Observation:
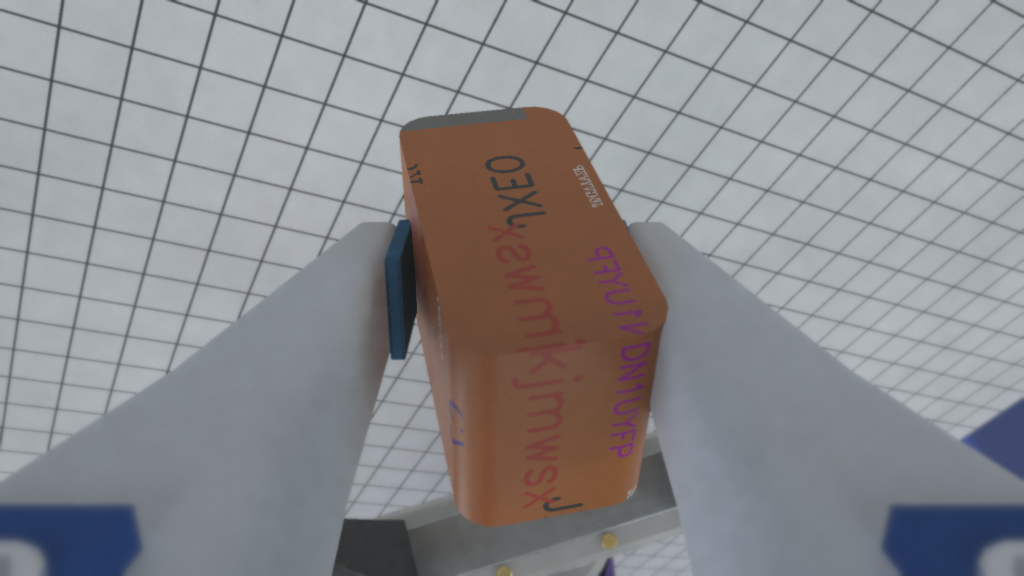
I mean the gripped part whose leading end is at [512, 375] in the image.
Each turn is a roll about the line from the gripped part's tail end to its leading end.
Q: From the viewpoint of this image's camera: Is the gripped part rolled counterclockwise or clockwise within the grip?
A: counterclockwise

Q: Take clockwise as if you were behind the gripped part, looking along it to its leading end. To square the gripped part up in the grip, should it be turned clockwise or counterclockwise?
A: clockwise

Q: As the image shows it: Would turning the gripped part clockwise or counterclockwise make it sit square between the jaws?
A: clockwise

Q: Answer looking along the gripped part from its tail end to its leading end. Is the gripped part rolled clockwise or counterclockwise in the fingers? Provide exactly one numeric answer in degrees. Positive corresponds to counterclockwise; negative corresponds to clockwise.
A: 13

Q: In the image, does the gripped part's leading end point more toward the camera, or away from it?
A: away
